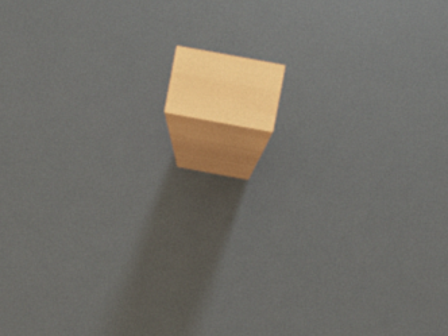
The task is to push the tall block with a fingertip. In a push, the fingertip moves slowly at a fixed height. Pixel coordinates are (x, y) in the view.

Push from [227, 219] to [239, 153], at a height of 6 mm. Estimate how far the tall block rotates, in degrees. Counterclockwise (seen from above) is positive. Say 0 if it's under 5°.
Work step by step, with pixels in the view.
In the view, it goes mostly up.
The center of mass is at [220, 126]. Projected to the push's height, it's at [217, 149].
The push's line passes right of the center of mass.
Pushing up, right of the center of mass, turns it counterclockwise.
Answer: 30
